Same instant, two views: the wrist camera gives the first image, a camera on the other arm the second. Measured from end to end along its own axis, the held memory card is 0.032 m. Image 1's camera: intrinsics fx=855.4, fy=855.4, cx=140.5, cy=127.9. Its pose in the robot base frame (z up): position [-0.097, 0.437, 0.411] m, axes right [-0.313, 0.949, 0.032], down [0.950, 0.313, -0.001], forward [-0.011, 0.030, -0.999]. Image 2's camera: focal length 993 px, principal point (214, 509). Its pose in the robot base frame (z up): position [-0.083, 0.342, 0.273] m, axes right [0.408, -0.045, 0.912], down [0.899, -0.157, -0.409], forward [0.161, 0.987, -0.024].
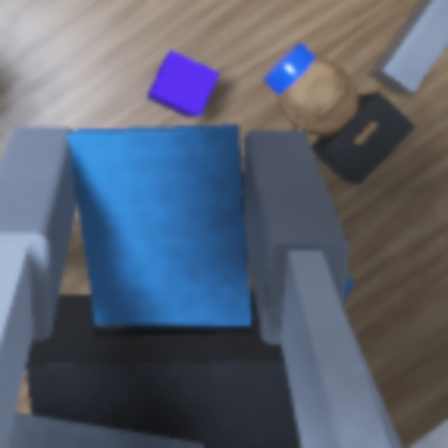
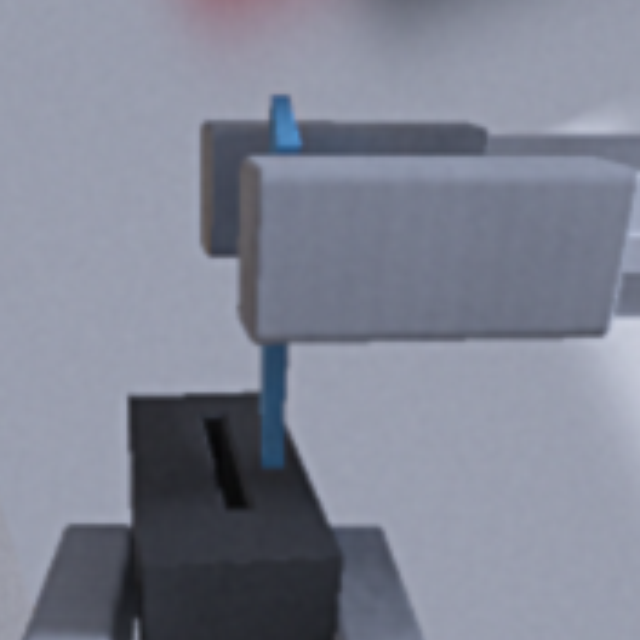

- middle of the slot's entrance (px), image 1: (172, 328)
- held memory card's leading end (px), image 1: (172, 321)
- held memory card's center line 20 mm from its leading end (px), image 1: (160, 205)
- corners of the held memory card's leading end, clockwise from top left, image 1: (98, 316), (251, 318), (250, 326), (95, 324)
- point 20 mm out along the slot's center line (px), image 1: (168, 218)
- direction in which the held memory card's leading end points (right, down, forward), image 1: [0.10, 0.92, 0.37]
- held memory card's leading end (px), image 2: (270, 415)
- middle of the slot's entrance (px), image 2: (223, 456)
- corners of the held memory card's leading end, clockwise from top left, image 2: (259, 370), (276, 371), (282, 468), (262, 468)
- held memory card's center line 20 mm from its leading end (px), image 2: (278, 240)
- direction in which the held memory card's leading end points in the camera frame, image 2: [-0.01, 0.84, 0.54]
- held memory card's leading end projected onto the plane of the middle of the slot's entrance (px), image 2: (268, 454)
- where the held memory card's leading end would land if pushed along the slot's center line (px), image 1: (173, 348)
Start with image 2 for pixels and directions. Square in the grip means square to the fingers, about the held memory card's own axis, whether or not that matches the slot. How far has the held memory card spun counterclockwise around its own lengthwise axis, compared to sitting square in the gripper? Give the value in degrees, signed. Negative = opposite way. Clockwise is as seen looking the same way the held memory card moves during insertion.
-8.1
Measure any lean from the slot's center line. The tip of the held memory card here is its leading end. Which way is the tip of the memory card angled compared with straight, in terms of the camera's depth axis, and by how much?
Away from the camera, 3.4°
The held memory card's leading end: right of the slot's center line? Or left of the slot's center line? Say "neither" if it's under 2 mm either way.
right
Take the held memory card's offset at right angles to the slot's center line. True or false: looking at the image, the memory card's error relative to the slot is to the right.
True
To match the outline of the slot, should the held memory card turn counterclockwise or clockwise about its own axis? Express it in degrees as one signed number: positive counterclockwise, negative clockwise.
8.1
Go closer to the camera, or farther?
Closer.
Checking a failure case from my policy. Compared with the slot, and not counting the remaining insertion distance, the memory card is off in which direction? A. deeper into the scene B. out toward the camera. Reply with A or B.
A
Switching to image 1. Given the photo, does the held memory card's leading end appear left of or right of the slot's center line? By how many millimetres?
0.0 mm
